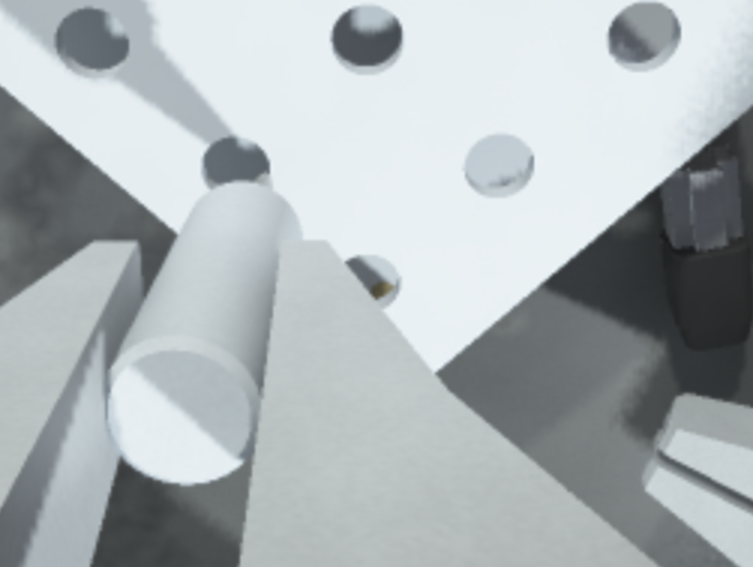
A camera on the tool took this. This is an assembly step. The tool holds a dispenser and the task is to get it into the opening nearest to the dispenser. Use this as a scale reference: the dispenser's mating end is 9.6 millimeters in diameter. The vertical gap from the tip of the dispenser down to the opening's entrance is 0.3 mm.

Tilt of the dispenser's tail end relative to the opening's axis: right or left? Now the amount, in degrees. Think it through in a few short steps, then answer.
Tip at (265, 179)
50 mm back along its center line: (219, 305)
If it were straight, that would be at (245, 350)
The difference has a component of 32.5 px left
At about 8.78 px/mm, that's 32.5 / 8.78 = 3.7 mm
Its tail end leans asin(3.7 / 50) = 4° that way, so its tip points right
So: 4 deg left
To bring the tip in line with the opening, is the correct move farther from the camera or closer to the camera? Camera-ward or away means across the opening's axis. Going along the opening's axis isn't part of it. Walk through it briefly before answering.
Tip at (265, 179), opening at (235, 169)
Gap along the axis ≈ 0.3 mm
Pushed straight in, it lands at (265, 178)
Its miss has a component of 4.8 px farther from the camera
Scale that way ≈ 6.13 px/mm
Offset = 4.8 / 6.13 = 0.8 mm
So: Closer
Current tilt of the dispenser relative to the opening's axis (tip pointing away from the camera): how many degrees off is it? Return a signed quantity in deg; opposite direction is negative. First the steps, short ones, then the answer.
If it were straight, the dispenser would be seen about 23° from end-on
It's seen about 18° from end-on
Its tail end leans 23 - 18 = 5° closer to the camera, so its tip points farther from the camera
So: 5
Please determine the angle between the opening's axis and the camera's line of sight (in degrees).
23
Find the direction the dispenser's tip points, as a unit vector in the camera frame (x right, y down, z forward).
[0.06, -0.33, 0.94]
